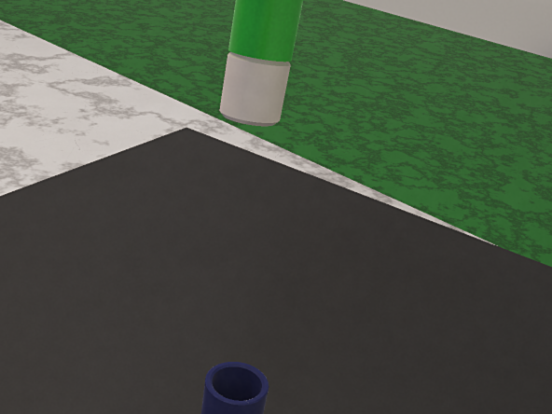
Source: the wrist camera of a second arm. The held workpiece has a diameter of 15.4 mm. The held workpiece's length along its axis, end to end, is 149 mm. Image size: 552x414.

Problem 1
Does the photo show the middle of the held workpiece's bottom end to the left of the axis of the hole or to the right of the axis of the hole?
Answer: Left

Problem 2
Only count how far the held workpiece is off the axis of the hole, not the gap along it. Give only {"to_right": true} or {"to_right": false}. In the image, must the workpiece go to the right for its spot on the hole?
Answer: {"to_right": true}

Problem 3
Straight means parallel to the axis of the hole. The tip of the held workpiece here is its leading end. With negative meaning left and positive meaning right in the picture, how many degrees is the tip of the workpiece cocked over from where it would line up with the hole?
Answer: -2°

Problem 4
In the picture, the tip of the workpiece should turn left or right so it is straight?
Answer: right

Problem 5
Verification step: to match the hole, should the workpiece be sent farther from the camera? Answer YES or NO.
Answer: NO

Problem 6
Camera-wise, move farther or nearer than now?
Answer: Nearer

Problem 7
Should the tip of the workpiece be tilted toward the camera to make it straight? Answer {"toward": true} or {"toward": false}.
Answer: {"toward": false}

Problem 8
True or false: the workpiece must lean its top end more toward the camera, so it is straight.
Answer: True
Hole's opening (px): (237, 381)
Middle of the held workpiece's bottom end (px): (249, 119)
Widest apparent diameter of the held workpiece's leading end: 53 px
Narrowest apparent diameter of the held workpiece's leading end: 11 px
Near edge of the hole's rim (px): (235, 398)
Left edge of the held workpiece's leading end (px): (223, 114)
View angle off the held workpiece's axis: 79°
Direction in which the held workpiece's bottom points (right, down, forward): [-0.14, 0.84, 0.53]
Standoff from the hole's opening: 86.4 mm
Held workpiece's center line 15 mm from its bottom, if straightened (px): (257, 55)
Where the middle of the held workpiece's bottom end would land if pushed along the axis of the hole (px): (215, 373)
